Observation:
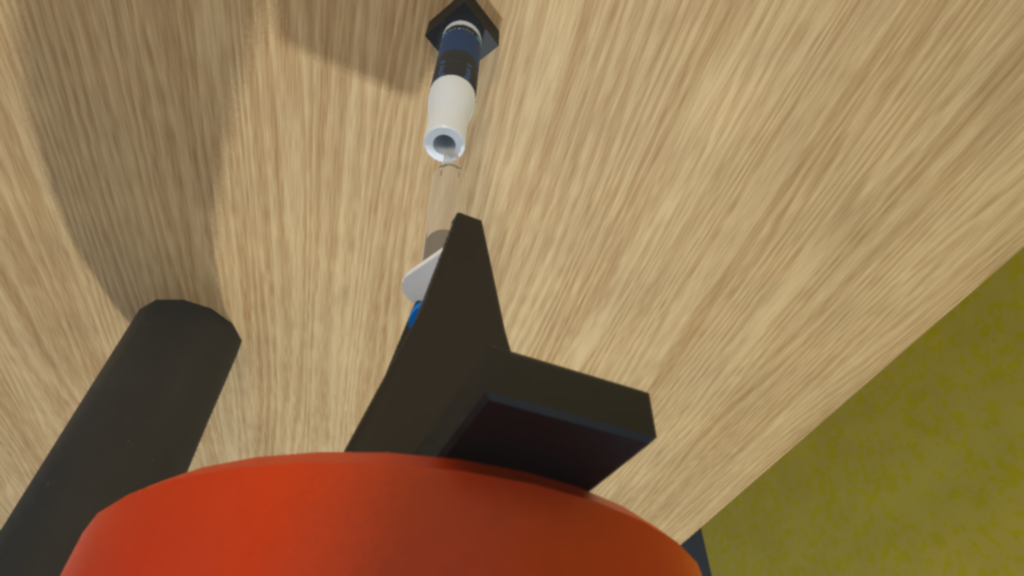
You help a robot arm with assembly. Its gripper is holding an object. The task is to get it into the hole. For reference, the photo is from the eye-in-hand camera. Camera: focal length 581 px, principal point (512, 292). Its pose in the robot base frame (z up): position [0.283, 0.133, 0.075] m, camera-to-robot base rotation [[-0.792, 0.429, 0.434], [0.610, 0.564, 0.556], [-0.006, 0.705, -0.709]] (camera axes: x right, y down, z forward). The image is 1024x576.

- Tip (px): (451, 155)
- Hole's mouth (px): (444, 144)
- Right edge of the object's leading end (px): (458, 157)
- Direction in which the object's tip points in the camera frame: [-0.04, -0.64, 0.76]
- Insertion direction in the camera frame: [0.01, -0.71, 0.71]
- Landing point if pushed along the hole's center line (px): (451, 153)

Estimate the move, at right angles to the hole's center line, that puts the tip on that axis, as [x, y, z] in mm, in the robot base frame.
[0.0, -3.4, 0.0]

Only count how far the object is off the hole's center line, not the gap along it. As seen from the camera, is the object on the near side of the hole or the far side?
far

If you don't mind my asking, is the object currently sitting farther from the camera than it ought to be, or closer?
farther

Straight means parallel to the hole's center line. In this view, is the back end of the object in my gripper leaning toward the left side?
No

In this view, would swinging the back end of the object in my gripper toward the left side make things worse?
No

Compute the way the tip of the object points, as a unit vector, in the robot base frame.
[0.09, 0.04, -1.00]

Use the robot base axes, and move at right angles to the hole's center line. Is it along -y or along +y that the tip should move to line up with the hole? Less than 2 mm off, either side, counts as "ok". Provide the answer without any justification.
-y

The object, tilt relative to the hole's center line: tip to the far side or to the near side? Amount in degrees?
5 deg to the far side

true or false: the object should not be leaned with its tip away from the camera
true
